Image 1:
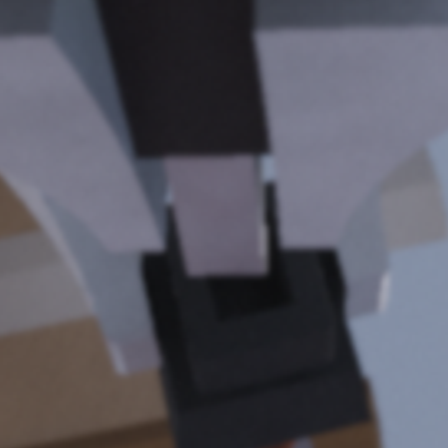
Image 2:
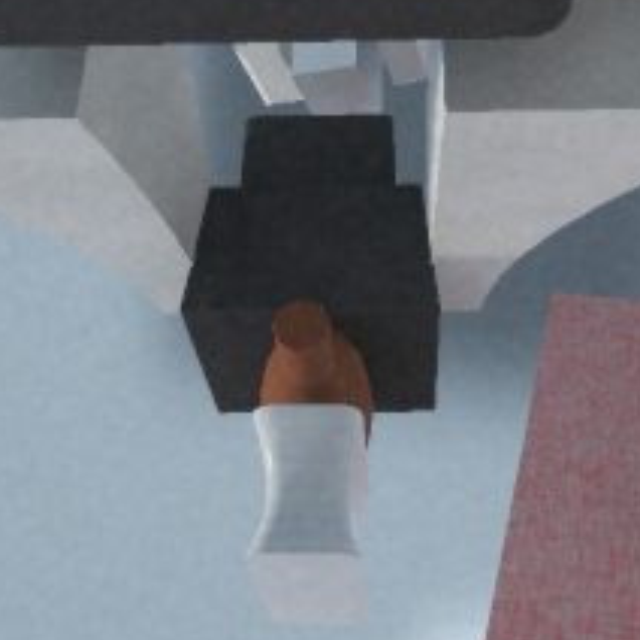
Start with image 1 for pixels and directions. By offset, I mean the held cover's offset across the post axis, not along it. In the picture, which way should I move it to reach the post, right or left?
left

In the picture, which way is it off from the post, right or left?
right
